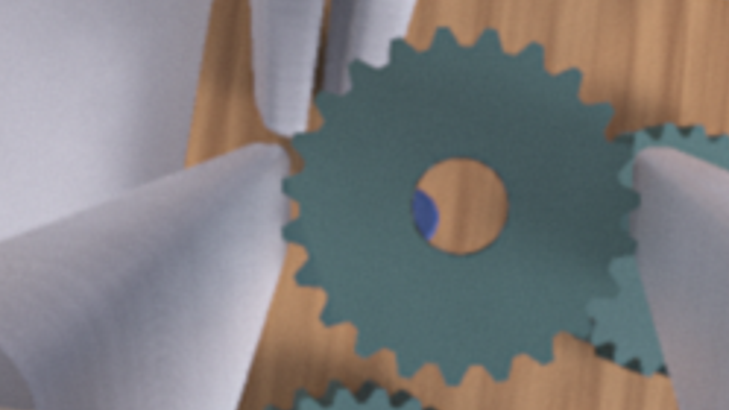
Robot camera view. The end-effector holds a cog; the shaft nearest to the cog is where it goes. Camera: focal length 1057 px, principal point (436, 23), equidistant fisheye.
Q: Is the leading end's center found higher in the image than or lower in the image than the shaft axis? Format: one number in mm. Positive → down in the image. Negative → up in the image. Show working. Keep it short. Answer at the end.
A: Leading end at (460, 206), shaft at (410, 217)
Gap along the axis ≈ 27.2 mm
Pushed straight on, it lands at (420, 204)
Its miss has a component of 13.6 px up in the image
Scale that way ≈ 5.51 px/mm
Offset = 13.6 / 5.51 = 2.5 mm
=> -2.5
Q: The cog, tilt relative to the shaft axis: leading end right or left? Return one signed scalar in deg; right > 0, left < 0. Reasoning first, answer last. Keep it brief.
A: Leading end at (460, 206)
10 mm back along its center line: (460, 206)
If it were straight, that would be at (478, 206)
The difference has a component of 17.6 px left
At about 6.54 px/mm, that's 17.6 / 6.54 = 2.7 mm
Its rear end leans asin(2.7 / 10) = 16° that way, so its leading end points right
=> +16
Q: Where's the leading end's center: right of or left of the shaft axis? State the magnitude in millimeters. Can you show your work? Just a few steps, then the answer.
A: Leading end at (460, 206), shaft at (410, 217)
Gap along the axis ≈ 27.2 mm
Pushed straight on, it lands at (420, 204)
Its miss has a component of 9.8 px right
Scale that way ≈ 5.39 px/mm
Offset = 9.8 / 5.39 = 1.8 mm
=> 1.8 mm right
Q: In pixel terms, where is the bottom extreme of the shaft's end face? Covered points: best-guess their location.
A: (410, 243)
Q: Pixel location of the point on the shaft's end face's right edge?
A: (434, 217)
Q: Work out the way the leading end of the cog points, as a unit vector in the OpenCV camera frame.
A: [0.02, 0.17, 0.99]
